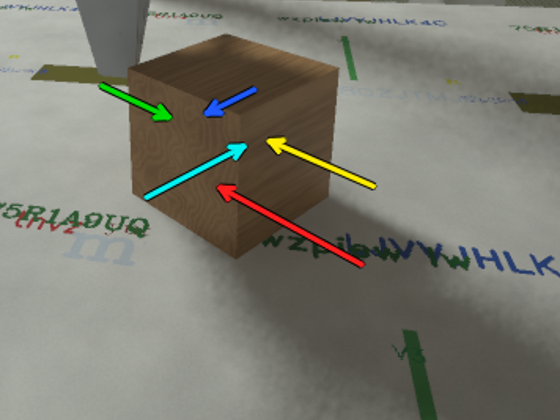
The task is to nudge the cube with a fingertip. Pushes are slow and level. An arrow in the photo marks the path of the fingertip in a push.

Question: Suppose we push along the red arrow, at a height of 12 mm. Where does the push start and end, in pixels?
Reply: From (361, 264) to (220, 187)

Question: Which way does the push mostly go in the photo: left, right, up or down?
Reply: left

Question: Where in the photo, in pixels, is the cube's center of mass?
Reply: (230, 133)

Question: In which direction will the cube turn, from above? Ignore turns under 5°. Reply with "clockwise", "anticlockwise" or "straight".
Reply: clockwise
